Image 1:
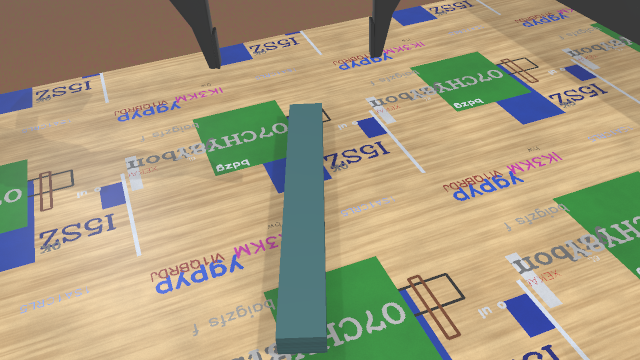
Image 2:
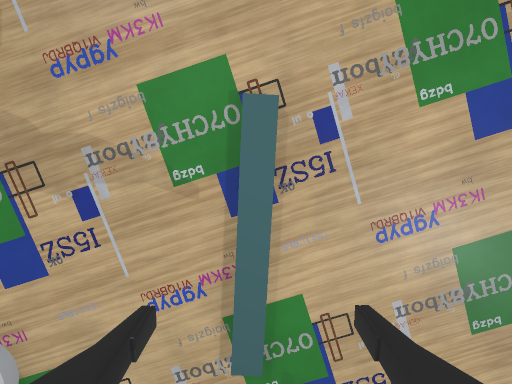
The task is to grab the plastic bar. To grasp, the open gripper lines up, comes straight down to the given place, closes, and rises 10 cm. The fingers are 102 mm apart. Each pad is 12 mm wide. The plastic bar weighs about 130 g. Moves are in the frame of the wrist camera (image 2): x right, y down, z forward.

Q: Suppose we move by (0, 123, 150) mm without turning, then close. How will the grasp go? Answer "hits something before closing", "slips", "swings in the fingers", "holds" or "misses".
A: holds
